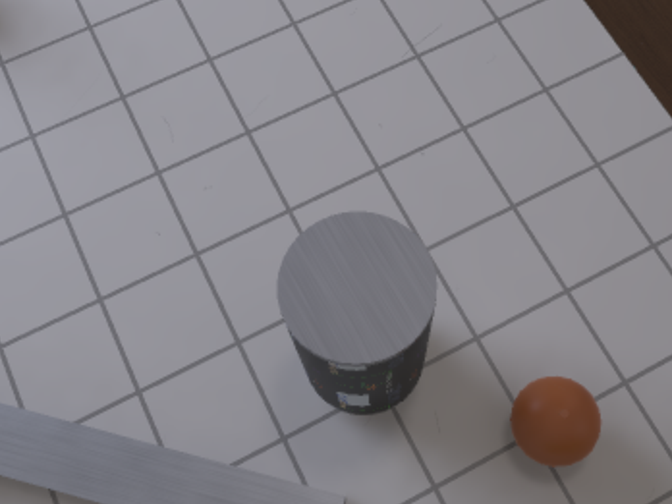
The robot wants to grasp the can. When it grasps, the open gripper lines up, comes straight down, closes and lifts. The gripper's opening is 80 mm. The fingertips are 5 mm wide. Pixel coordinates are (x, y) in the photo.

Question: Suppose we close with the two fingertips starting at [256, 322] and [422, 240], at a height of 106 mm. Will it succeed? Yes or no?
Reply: Yes
